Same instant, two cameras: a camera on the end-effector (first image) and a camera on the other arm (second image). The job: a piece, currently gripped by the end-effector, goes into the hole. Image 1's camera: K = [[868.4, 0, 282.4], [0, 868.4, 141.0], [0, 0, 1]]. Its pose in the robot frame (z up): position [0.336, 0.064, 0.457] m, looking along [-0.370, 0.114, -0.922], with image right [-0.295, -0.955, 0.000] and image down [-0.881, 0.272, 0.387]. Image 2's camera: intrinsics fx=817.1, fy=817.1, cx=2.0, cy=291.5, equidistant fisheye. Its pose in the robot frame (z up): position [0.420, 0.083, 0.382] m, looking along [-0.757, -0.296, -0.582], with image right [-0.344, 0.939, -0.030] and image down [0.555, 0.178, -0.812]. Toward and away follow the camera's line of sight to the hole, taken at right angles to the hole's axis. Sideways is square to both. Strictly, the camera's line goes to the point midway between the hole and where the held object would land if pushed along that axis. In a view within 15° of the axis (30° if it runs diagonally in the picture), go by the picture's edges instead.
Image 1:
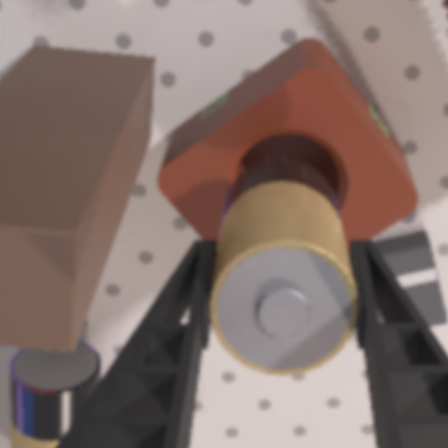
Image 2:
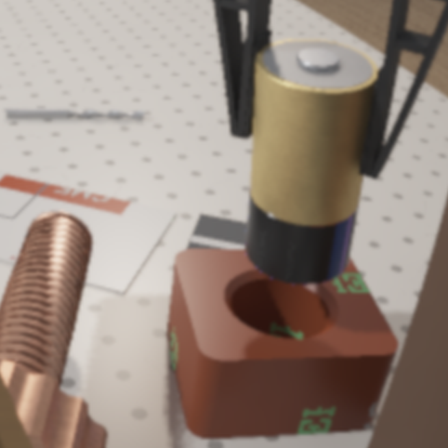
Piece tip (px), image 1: [280, 211]
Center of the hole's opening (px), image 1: [287, 185]
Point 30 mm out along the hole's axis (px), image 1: [287, 245]
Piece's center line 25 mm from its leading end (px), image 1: [281, 254]
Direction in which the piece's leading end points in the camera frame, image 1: [-0.02, -0.27, 0.96]
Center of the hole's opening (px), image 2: [281, 301]
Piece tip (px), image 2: [297, 251]
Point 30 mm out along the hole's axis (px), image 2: [301, 198]
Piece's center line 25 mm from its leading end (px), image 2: [308, 163]
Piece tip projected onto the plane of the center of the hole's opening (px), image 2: [286, 305]
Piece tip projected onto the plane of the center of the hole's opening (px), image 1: [280, 181]
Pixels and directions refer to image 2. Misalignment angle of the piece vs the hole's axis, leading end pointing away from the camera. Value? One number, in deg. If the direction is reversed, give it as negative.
7
